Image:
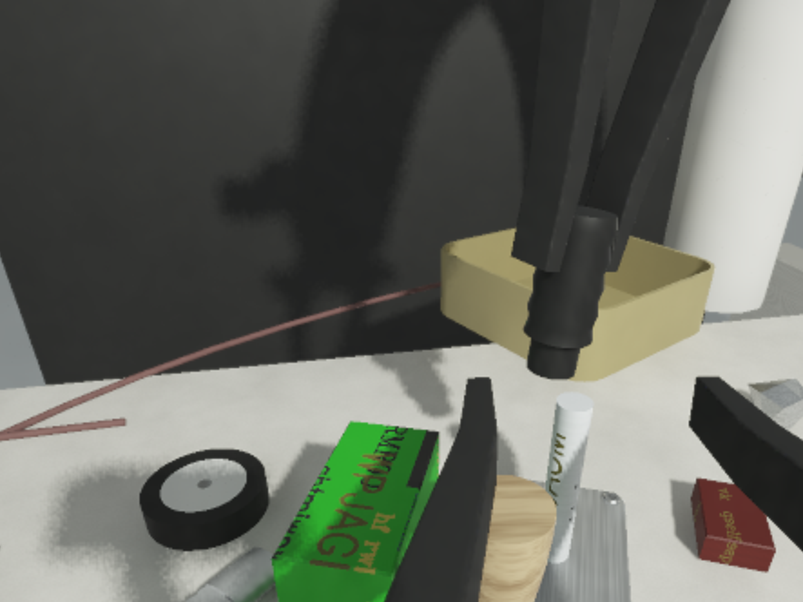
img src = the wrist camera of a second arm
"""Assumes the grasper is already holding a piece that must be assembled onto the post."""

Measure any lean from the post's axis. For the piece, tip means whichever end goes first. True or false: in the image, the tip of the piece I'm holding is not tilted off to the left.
False

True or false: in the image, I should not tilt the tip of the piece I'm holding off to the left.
True

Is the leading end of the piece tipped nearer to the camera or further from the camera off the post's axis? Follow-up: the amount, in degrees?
6° nearer

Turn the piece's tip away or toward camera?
away

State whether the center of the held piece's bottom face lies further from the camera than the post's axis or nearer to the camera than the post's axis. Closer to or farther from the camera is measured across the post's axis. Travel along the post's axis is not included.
Further

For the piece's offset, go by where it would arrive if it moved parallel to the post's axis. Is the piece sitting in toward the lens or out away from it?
out

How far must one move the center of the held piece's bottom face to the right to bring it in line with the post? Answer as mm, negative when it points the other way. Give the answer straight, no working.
8.7

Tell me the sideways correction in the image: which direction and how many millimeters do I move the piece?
Right, 8.7 mm
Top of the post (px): (575, 401)
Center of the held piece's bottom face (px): (550, 369)
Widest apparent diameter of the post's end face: 37 px
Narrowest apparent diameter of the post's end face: 19 px
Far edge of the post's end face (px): (575, 392)
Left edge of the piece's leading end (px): (526, 364)
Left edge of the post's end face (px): (556, 399)
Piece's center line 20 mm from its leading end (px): (562, 308)
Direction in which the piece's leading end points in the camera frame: [-0.13, 0.91, 0.40]
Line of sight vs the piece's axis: 67°
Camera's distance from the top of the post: 18.4 cm
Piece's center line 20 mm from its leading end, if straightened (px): (557, 310)
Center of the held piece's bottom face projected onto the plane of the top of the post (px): (548, 387)
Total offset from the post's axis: 10.9 mm
